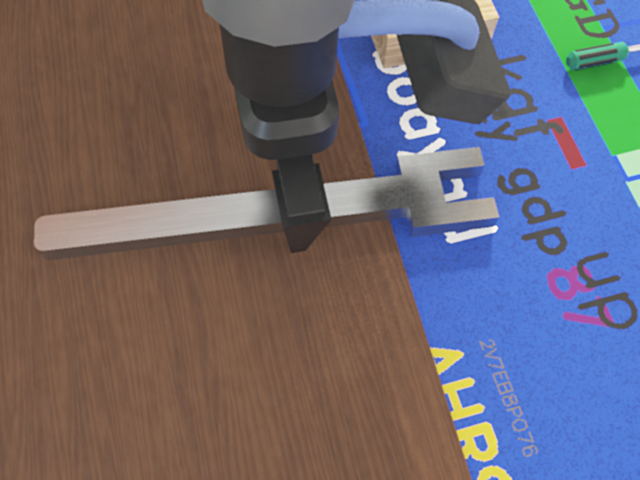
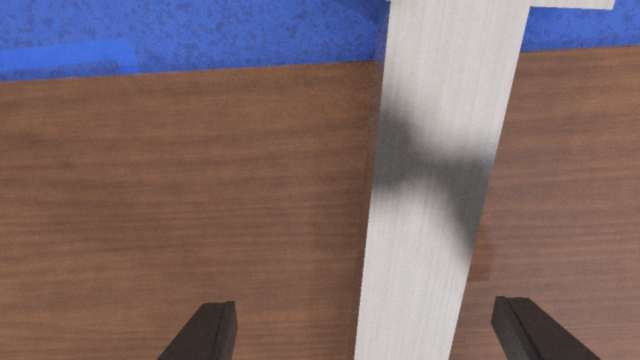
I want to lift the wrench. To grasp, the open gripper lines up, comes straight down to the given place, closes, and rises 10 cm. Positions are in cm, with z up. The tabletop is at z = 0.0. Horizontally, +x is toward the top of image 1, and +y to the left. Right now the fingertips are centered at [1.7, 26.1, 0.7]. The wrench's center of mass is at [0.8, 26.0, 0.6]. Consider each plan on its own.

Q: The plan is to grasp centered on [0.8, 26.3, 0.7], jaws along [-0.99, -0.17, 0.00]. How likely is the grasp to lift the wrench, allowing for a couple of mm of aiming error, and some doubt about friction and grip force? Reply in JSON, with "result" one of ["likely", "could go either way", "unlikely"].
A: {"result": "likely"}

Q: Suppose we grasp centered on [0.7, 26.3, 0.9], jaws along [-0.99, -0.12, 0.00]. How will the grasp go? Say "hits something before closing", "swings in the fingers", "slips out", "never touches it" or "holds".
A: holds

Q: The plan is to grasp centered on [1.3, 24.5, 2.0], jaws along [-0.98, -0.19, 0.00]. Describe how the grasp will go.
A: The fingers miss it, and close on air.

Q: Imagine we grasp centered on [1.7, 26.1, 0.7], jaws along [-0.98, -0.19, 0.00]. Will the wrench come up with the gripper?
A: Yes.

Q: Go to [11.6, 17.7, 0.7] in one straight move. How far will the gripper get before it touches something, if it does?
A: About 1.5 cm

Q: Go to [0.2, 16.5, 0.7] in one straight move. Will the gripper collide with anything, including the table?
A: Yes.
